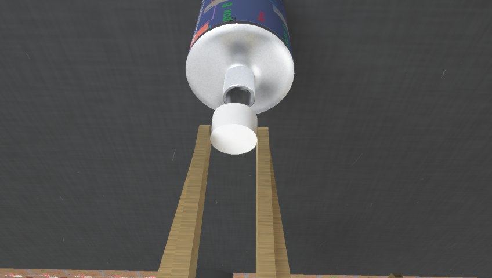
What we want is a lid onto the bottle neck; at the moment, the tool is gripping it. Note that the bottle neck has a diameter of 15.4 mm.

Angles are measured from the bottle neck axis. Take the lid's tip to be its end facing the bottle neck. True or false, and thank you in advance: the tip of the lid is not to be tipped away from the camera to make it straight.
False

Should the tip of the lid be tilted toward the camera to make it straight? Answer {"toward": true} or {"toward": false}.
{"toward": false}

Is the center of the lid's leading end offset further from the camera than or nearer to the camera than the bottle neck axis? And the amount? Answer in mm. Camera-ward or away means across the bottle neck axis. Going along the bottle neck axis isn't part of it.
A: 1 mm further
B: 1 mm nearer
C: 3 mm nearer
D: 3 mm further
C

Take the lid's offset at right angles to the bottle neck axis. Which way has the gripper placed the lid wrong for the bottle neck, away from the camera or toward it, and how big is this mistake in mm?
Toward the camera, 3 mm.

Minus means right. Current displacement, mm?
1 mm

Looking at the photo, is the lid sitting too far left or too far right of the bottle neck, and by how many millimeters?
Too far left, 1 mm
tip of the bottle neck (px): [238, 98]
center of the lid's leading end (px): [235, 118]
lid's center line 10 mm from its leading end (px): [233, 136]
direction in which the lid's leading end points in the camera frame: [0.02, -0.76, 0.65]
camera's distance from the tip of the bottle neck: 14.8 cm
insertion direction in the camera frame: [0.01, -0.71, 0.70]
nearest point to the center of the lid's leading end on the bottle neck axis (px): [237, 124]
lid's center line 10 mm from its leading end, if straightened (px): [234, 135]
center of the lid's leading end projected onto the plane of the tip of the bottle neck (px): [236, 92]
